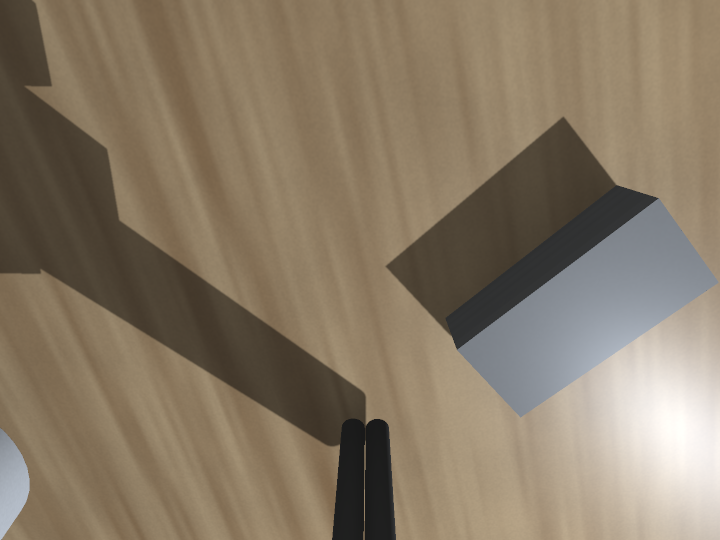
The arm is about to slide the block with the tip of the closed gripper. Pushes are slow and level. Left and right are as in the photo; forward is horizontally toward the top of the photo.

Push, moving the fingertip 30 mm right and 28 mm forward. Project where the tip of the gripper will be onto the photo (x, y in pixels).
[489, 353]

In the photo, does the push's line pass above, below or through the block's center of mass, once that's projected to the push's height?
Through it

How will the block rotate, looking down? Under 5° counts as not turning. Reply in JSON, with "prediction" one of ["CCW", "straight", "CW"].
{"prediction": "straight"}
